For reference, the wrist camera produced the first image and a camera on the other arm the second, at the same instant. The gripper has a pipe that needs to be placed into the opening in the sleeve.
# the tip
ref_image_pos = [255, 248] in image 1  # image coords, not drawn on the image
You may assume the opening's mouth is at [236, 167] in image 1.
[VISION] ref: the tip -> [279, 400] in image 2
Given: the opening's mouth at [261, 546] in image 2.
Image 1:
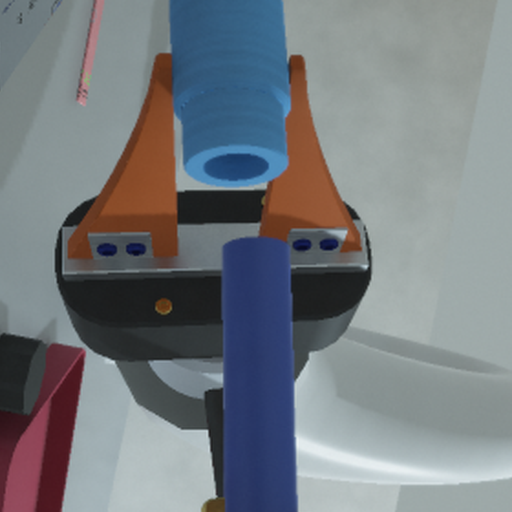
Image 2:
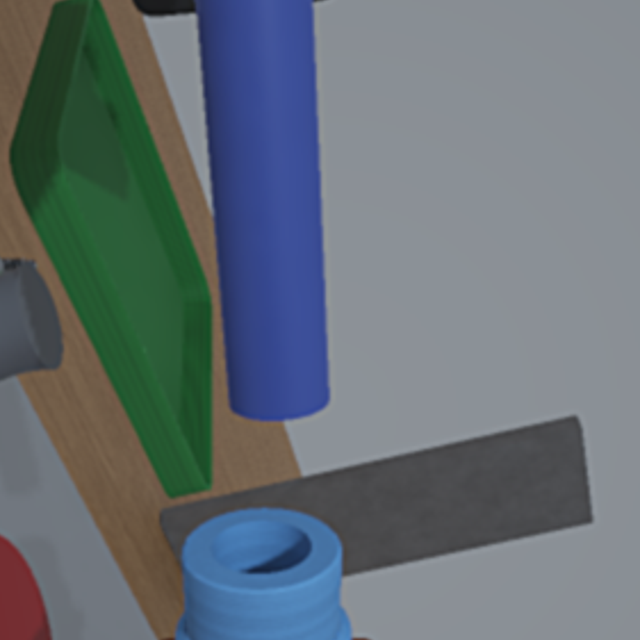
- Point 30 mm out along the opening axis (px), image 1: [244, 309]
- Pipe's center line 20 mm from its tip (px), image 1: [258, 348]
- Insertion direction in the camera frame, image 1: [-0.08, -0.97, 0.23]
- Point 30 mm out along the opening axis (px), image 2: [256, 334]
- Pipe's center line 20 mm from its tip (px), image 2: [269, 249]
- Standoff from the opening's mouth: 19.1 mm
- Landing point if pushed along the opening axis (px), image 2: [281, 528]
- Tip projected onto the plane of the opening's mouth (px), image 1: [250, 157]

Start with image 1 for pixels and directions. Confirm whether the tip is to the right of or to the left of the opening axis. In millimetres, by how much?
2.9 mm right

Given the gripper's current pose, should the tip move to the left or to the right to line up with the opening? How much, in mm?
2.9 mm left

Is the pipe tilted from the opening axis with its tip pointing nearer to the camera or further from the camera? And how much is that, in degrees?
1 degree further

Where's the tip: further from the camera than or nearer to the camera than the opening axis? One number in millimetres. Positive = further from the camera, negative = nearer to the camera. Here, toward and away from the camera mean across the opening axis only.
-4.4

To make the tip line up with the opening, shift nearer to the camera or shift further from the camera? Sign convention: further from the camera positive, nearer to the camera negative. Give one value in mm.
4.4

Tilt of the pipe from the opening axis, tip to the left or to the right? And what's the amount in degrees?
2 degrees right

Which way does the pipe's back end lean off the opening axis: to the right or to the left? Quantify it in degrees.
2 degrees left

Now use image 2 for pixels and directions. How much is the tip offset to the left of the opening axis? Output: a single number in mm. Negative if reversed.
-2.7

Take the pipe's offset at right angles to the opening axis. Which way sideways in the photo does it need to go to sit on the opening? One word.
left
